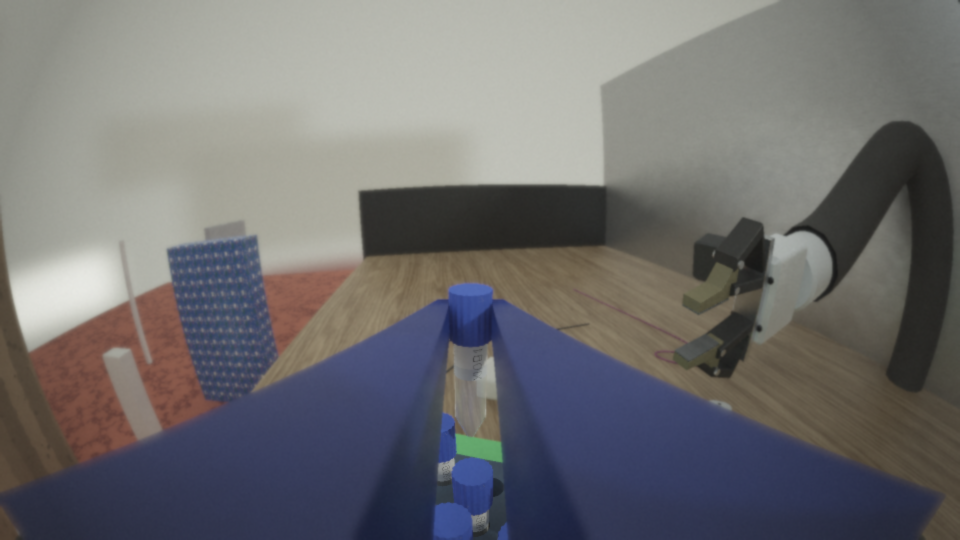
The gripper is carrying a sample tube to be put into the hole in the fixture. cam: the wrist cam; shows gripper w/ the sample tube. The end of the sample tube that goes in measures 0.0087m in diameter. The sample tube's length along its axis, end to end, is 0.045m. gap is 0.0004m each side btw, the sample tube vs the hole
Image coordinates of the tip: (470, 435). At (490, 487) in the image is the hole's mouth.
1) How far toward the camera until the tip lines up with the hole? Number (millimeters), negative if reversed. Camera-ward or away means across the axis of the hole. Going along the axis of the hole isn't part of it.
0
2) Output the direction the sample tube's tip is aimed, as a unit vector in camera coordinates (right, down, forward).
[0.00, 0.97, 0.25]
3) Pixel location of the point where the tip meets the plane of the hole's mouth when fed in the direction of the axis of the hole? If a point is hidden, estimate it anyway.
(472, 488)
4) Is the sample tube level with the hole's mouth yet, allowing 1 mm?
no
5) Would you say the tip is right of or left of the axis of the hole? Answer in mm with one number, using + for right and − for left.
-6
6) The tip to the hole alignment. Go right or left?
right
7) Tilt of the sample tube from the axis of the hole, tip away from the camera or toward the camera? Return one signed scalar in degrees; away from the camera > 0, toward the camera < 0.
0
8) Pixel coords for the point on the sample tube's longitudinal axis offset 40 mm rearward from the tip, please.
(470, 310)
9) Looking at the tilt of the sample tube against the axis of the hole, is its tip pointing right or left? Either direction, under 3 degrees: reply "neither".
neither
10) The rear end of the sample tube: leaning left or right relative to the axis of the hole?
right
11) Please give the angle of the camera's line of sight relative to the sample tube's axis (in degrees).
50 degrees
